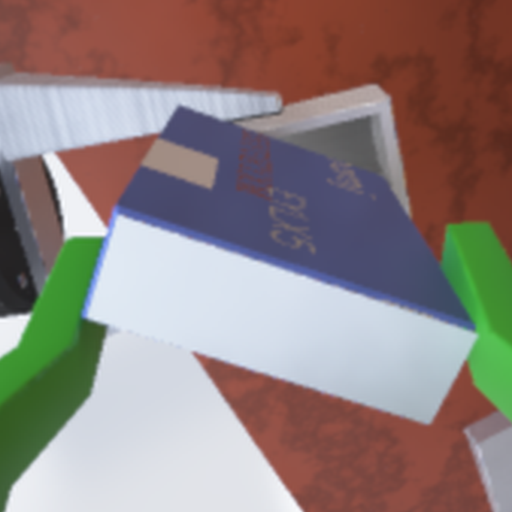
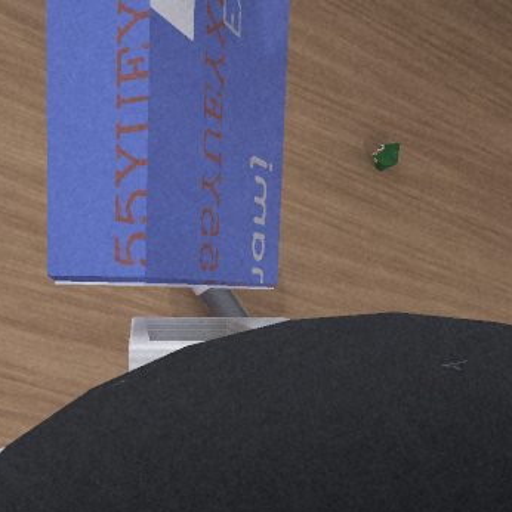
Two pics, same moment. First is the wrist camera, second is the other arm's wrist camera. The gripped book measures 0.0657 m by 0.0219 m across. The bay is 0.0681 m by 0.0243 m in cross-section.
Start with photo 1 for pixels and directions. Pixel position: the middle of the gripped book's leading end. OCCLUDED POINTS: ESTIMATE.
(270, 172)
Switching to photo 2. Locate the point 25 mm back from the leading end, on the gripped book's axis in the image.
(185, 175)
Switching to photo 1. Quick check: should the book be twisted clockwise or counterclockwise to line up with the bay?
counterclockwise
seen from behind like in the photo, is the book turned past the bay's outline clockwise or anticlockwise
clockwise
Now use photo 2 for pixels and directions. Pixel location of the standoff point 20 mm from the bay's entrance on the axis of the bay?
(198, 240)
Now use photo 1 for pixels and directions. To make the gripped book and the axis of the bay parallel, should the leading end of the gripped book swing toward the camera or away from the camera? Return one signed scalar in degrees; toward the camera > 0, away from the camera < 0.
-1
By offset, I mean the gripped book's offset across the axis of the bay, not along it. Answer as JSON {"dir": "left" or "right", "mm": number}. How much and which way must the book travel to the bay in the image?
{"dir": "right", "mm": 3.7}
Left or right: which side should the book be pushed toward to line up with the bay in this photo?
right
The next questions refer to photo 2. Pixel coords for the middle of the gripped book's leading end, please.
(182, 287)
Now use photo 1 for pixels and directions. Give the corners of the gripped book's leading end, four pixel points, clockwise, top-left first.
(179, 107), (380, 177), (355, 234), (160, 167)
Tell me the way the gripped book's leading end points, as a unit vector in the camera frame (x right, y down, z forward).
[0.01, -0.34, 0.94]
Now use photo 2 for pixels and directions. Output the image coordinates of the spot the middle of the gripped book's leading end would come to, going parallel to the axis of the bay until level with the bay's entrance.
(182, 327)
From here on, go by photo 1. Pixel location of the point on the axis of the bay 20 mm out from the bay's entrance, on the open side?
(283, 192)
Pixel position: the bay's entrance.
(282, 174)
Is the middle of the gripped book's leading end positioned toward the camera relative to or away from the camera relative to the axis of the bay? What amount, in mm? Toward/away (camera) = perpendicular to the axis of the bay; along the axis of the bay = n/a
Toward, 3.3 mm
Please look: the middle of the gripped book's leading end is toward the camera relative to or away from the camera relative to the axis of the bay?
Toward
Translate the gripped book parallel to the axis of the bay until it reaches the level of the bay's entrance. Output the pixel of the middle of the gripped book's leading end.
(270, 165)
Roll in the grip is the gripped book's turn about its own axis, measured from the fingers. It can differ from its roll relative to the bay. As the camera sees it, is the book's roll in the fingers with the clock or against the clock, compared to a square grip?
with the clock
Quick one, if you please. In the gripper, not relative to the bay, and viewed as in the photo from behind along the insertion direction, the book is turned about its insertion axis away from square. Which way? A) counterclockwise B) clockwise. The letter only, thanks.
B
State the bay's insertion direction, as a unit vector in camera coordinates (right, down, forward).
[0.02, -0.33, 0.95]
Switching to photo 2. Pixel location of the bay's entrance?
(197, 326)
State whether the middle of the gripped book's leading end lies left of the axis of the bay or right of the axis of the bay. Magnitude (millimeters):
Left, 3.7 mm
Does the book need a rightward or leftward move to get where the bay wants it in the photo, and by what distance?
Rightward, 3.7 mm
